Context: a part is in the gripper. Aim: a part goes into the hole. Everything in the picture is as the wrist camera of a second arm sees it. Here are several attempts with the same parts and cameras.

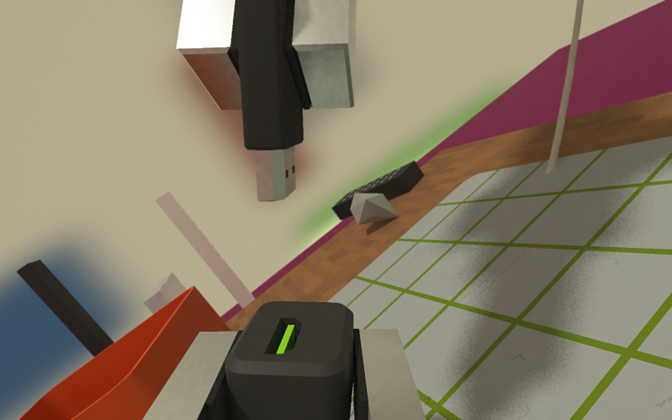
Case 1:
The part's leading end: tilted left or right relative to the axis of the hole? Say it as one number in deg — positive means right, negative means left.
0.0

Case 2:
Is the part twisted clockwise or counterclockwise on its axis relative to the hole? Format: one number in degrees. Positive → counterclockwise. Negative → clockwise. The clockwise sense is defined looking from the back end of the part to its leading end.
0.0

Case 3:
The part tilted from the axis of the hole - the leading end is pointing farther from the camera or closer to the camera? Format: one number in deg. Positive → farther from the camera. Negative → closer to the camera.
0.0

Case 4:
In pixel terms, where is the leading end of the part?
(279, 194)

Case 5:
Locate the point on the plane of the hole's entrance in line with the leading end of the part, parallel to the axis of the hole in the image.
(285, 334)

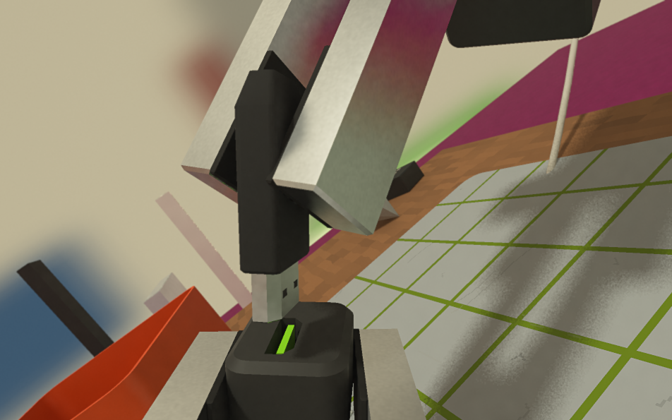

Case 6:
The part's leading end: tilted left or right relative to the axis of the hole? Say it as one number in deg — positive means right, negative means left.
-1.3

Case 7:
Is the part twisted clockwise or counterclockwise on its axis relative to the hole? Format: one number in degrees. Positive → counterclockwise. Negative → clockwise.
-7.3

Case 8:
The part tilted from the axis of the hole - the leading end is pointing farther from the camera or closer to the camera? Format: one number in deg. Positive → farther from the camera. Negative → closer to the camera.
-6.6

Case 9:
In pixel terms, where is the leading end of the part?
(279, 310)

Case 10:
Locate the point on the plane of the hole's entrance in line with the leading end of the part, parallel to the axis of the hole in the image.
(281, 349)

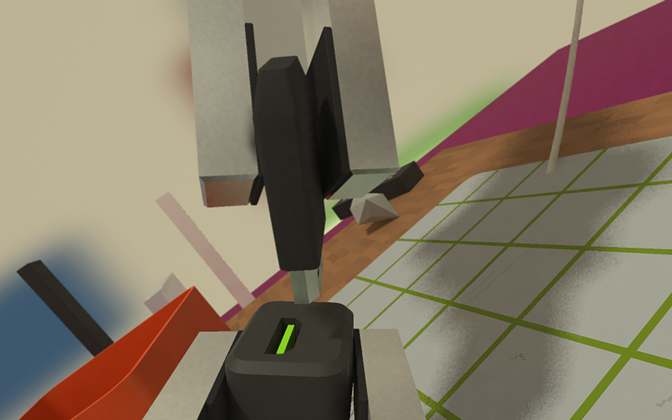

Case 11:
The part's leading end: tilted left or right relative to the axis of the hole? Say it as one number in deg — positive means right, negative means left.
5.7

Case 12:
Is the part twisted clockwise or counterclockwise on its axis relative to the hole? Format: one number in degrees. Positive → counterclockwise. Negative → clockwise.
2.2

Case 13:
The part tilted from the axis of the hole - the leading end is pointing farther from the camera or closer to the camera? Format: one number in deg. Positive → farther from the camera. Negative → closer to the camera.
14.4

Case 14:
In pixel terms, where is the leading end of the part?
(310, 281)

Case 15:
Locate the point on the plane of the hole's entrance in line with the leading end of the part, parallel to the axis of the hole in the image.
(312, 331)

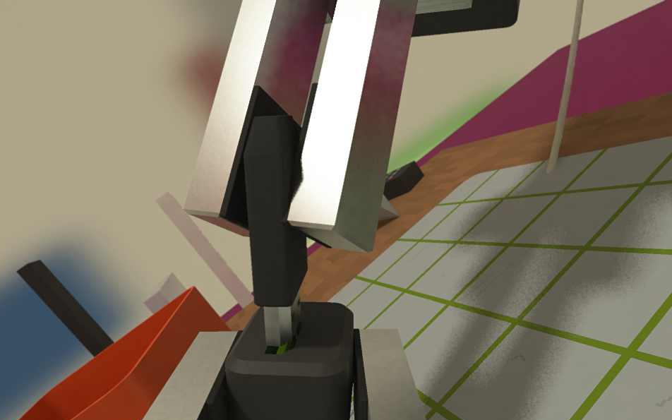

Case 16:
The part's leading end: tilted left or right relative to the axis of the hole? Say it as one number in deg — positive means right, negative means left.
0.5

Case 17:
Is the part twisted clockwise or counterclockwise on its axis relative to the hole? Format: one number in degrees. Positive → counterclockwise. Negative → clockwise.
0.0

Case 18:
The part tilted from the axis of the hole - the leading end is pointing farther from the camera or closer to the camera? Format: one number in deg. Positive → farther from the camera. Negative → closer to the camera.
0.3

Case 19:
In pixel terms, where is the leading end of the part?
(285, 328)

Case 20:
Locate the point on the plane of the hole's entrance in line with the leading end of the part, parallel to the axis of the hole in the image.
(286, 334)

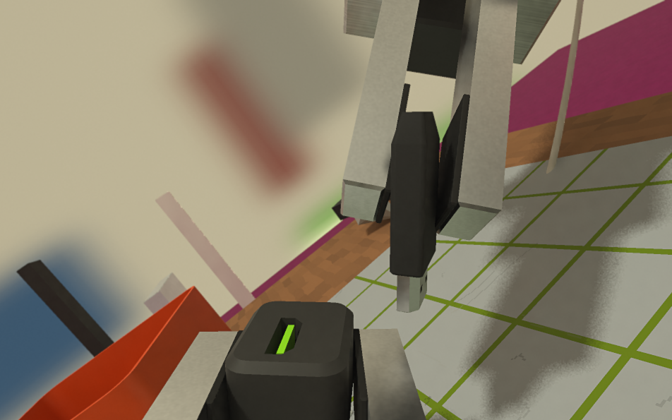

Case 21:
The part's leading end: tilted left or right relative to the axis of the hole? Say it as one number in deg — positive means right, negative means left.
0.0

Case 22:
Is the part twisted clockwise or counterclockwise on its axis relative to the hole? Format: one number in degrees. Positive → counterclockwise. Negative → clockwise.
-15.7

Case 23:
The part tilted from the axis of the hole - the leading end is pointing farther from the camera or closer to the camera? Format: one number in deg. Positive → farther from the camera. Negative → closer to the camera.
0.0

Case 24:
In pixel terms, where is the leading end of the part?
(413, 300)

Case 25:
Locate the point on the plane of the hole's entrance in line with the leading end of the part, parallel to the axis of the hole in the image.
(413, 306)

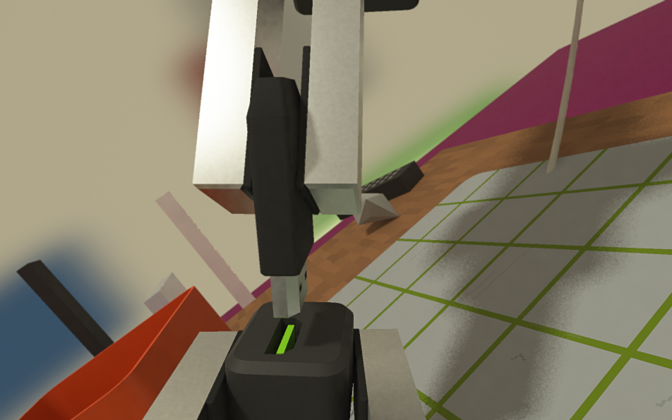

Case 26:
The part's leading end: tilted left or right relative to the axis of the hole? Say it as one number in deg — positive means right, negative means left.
1.7

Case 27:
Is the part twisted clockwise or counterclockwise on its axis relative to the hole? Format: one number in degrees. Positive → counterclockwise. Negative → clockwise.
0.0

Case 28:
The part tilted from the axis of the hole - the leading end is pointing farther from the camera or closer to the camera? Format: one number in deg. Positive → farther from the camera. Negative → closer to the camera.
1.1

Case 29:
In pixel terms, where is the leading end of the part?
(293, 301)

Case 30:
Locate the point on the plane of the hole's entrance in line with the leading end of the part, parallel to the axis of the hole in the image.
(294, 335)

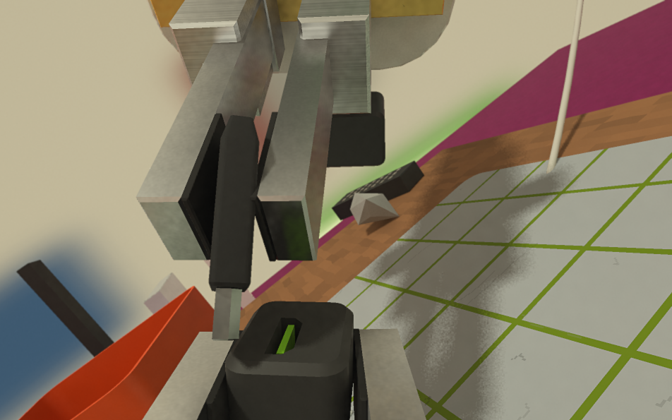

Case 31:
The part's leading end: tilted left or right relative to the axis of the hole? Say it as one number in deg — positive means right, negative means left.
-6.9

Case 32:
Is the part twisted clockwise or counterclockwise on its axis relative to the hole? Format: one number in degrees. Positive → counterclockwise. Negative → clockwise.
19.5

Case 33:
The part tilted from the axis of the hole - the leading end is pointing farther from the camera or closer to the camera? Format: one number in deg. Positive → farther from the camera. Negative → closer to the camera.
-25.8

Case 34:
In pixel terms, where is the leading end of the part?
(225, 338)

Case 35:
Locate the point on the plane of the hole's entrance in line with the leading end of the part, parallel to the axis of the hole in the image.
(226, 353)
